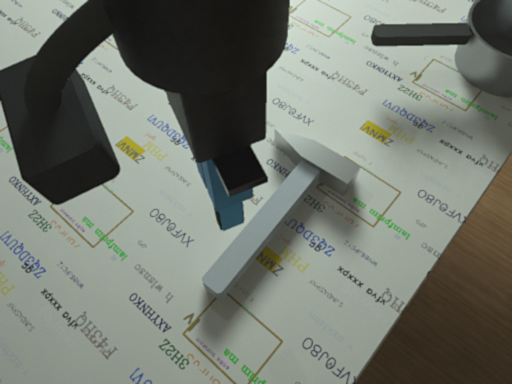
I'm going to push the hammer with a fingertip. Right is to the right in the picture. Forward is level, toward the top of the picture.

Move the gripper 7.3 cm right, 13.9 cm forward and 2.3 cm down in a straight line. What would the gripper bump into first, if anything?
Nothing
